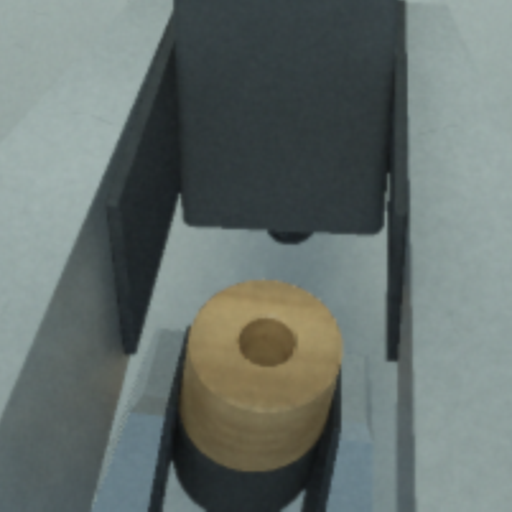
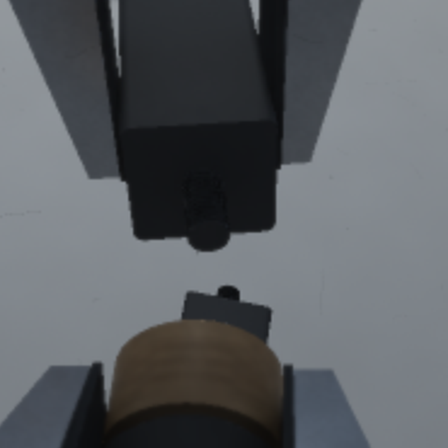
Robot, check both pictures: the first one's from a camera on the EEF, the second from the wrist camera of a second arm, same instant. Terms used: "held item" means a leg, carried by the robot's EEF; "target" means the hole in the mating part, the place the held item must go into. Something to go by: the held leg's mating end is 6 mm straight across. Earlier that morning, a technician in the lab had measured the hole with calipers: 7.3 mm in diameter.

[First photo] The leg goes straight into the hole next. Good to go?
No. Tilt the leg's tail end 8° right and 3° to the far side, pivoting on its leading end. Move the leg 2 mm to the far side. Then guide it straight in.
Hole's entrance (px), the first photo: (267, 339)
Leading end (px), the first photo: (291, 226)
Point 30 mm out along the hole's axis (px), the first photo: (304, 161)
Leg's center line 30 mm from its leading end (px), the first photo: (294, 18)
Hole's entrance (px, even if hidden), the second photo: (199, 373)
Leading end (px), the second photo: (208, 237)
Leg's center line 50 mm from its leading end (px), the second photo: (184, 25)
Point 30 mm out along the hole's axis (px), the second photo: (213, 206)
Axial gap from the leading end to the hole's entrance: 22 mm
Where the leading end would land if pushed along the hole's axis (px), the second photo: (198, 363)
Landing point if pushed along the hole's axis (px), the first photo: (265, 351)
